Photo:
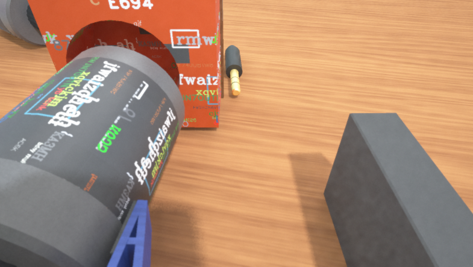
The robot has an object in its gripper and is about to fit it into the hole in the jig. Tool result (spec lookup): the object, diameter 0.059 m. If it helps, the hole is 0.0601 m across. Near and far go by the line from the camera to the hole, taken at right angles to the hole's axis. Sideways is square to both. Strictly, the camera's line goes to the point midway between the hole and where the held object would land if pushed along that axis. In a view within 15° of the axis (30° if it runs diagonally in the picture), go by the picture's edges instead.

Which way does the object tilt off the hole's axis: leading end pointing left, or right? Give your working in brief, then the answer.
Leading end at (127, 99)
50 mm back along its center line: (72, 176)
If it were straight, that would be at (88, 177)
The difference has a component of 14.9 px left
At about 2.94 px/mm, that's 14.9 / 2.94 = 5.1 mm
Its rear end leans asin(5.1 / 50) = 6° that way, so its leading end points right
Answer: Right

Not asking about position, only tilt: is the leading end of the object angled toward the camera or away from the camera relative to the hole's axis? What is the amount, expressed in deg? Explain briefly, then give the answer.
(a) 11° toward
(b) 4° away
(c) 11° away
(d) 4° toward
If it were straight, the object would be seen about 39° from end-on
It's seen about 43° from end-on
Its rear end leans 43 - 39 = 4° away from the camera, so its leading end points toward the camera
Answer: d

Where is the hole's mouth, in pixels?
(124, 75)

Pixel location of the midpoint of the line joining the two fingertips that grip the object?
(44, 213)

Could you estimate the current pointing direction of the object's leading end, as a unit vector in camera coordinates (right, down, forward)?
[0.14, -0.62, 0.77]

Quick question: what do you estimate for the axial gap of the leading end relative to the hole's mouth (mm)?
19.2 mm

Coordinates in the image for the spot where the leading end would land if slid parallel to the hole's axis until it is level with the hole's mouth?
(137, 80)
